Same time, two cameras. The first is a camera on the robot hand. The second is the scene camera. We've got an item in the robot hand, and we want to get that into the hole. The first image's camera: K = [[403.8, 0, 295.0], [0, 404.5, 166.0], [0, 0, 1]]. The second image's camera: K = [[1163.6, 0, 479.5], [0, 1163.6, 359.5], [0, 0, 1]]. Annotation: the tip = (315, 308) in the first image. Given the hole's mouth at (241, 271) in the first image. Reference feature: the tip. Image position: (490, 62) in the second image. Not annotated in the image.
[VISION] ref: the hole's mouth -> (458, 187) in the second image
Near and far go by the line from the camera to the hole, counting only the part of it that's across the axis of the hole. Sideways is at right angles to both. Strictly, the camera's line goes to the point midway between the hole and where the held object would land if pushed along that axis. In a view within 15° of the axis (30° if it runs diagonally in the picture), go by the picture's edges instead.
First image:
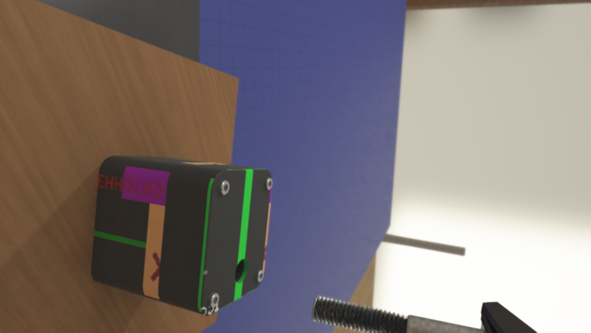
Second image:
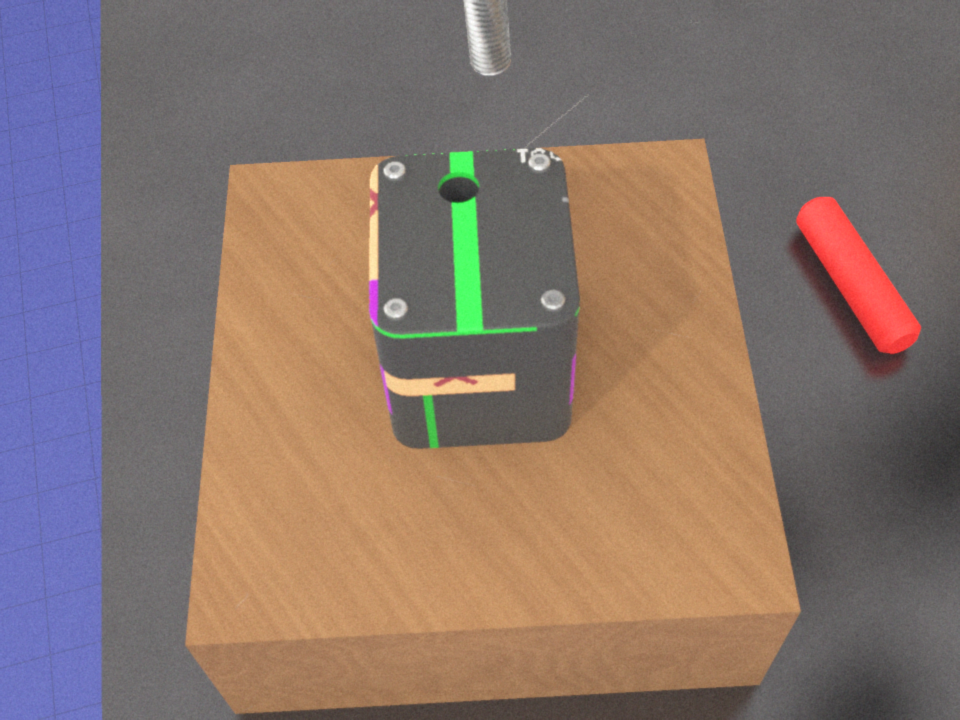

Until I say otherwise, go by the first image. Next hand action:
Swing the item's back end 2.3 degrees down in the image, pivoting on its tip. Move the item 5.8 mm up in the image and 6.2 mm away from the camera. Then slide it straight in.
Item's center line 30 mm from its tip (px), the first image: (414, 329)
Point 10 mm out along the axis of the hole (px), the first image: (265, 276)
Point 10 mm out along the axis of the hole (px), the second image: (456, 155)
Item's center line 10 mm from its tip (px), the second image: (487, 22)
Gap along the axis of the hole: 32.0 mm
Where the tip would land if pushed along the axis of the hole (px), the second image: (494, 174)
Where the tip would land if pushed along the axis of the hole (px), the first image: (229, 285)
